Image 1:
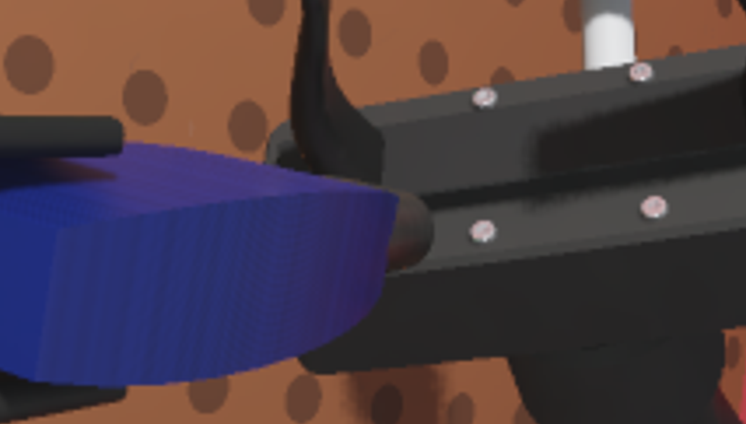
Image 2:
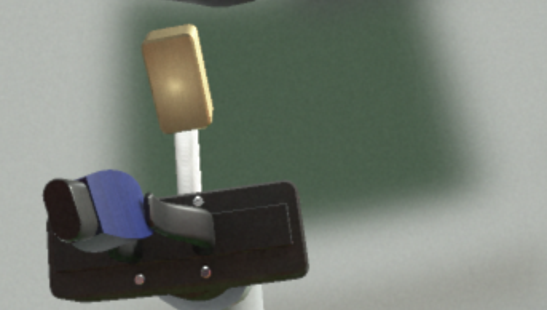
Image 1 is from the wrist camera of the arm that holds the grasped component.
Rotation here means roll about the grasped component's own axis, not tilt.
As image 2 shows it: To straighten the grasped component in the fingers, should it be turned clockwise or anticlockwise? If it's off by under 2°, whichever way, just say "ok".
clockwise
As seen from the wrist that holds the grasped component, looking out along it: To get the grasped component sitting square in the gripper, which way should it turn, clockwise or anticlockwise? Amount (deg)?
anticlockwise, 12°
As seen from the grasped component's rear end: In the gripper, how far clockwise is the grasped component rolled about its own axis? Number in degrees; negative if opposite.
12
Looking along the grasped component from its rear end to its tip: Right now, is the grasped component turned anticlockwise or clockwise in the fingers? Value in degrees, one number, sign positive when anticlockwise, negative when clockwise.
-12
